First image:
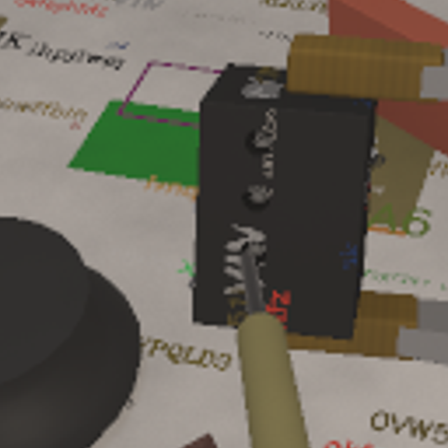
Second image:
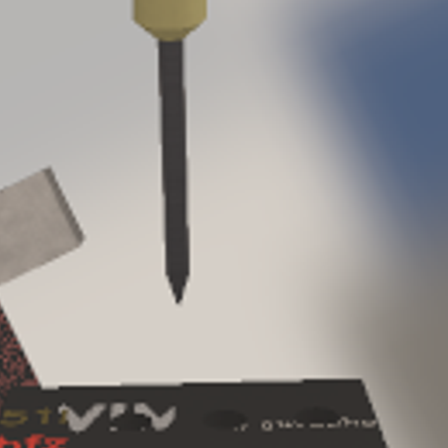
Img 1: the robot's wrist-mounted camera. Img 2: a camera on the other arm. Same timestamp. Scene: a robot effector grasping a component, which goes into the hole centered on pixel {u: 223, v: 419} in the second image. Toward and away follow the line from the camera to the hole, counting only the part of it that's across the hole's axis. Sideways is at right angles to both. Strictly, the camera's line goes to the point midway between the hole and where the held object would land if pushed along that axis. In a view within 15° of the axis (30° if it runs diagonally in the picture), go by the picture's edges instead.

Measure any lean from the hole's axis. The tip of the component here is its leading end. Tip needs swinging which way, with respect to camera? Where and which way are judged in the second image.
Toward the camera.
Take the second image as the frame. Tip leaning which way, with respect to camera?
Away from the camera.
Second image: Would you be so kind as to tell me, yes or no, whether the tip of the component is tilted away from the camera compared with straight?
Yes
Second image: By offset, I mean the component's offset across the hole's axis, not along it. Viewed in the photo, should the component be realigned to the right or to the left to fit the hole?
Right
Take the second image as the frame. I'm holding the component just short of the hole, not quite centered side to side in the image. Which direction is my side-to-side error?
Leftward.
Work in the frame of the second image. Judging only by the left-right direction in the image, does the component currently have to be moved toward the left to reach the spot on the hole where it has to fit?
No
